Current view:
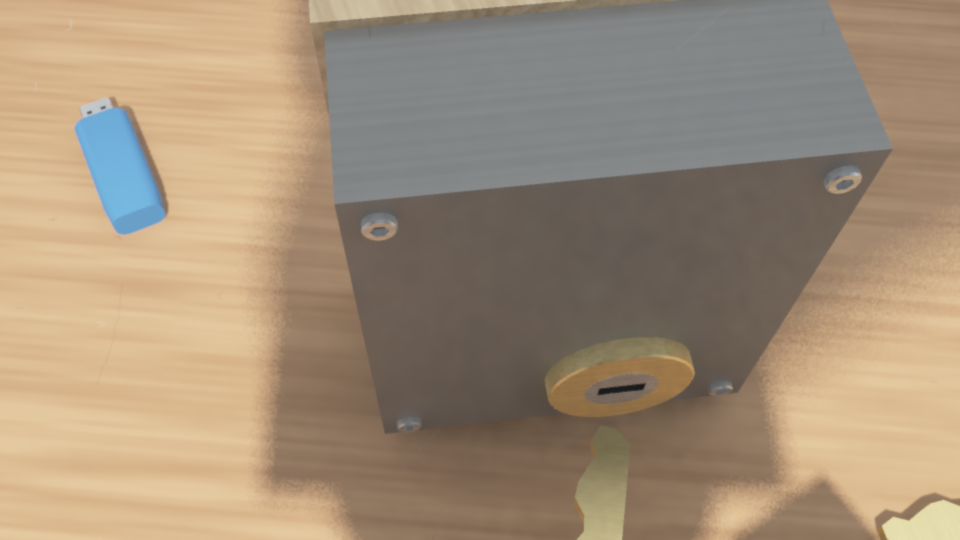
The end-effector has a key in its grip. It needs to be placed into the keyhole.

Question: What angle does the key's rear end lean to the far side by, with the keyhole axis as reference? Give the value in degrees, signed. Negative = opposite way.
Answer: -13

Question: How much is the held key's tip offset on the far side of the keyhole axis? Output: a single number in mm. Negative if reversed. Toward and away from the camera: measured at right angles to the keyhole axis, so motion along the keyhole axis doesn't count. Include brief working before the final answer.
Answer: Tip at (606, 430), keyhole at (621, 389)
Gap along the axis ≈ 11.1 mm
Pushed straight in, it lands at (595, 374)
Its miss has a component of 19.5 px to the near side
Scale that way ≈ 1.97 px/mm
Offset = 19.5 / 1.97 = 9.9 mm
Answer: -9.9

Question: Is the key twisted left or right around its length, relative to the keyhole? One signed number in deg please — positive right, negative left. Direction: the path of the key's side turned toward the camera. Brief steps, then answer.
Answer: Across its tip, its midline runs from (599, 429) to (613, 431)
Matched to the keyhole, that would run from (599, 429) to (613, 431)
So it's rolled about 0°
Answer: 0
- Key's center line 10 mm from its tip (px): (601, 479)
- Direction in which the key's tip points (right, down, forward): [0.18, -0.76, 0.62]
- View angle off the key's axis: 60°
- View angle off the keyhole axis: 69°
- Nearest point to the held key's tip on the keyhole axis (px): (633, 442)
